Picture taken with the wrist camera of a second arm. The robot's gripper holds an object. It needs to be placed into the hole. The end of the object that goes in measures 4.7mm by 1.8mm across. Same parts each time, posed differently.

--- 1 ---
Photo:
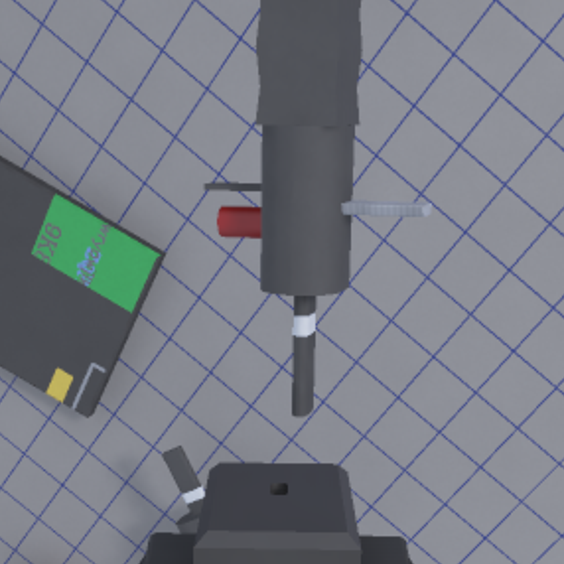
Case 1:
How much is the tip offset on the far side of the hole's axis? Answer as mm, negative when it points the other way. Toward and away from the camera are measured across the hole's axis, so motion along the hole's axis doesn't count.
2.3
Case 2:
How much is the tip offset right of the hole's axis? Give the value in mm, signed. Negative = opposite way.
2.6
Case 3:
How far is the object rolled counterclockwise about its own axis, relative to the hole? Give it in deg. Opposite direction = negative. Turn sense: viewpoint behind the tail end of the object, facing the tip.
-15
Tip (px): (302, 412)
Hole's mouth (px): (279, 488)

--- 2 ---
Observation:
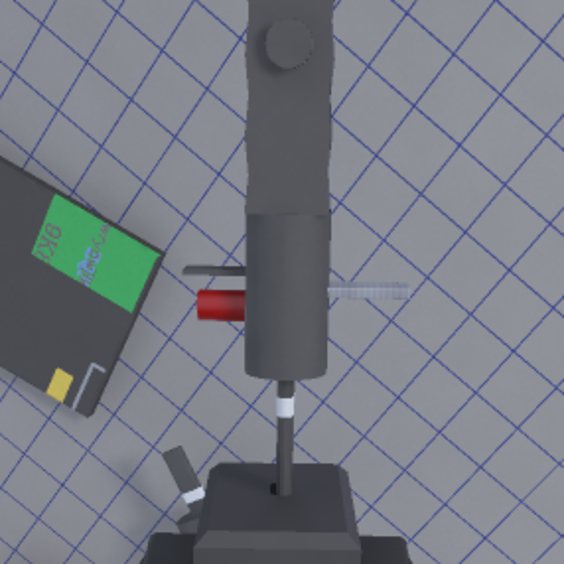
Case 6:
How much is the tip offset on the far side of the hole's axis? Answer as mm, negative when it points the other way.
-1.0
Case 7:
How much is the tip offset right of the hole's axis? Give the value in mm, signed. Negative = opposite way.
0.6
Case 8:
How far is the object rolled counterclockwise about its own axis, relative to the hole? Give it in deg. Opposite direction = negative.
-3
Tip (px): (284, 490)
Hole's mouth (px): (279, 488)

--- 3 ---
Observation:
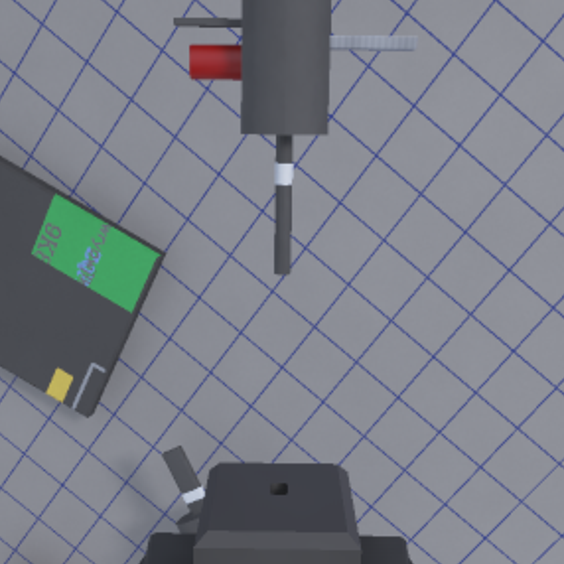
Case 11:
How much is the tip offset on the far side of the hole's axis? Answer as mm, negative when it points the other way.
0.0
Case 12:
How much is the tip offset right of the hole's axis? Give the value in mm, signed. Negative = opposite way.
0.0
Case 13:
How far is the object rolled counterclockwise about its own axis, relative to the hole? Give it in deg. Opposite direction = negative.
0
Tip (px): (282, 272)
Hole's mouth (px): (279, 488)

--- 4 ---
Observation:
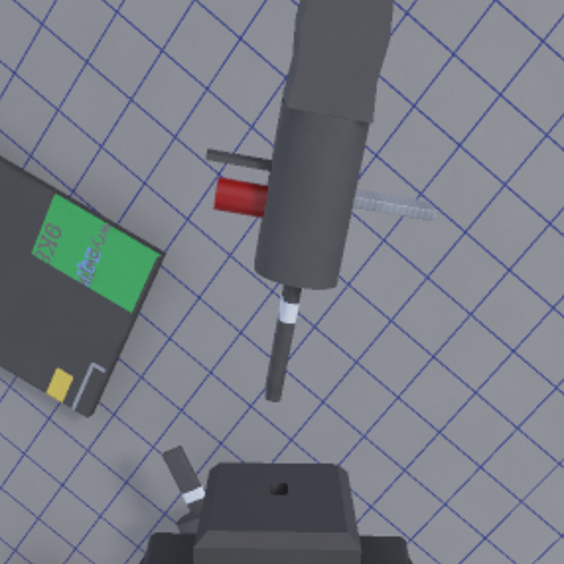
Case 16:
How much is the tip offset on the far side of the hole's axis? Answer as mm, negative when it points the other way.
0.9
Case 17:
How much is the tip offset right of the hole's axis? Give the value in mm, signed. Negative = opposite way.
-0.9
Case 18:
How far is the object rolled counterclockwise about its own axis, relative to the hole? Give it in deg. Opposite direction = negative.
3
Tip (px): (272, 395)
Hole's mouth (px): (279, 488)

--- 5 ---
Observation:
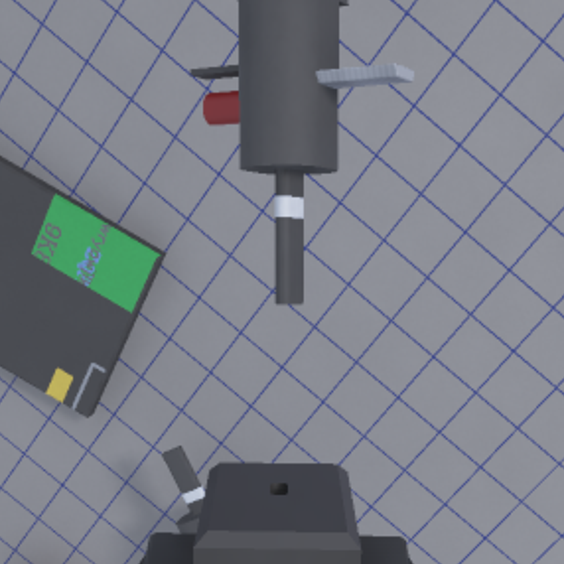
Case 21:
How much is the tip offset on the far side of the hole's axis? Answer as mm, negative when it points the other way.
0.8
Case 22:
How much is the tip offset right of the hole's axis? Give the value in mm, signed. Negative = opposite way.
0.8
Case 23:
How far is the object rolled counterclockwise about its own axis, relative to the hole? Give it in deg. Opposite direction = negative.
-27
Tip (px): (289, 304)
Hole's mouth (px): (279, 488)
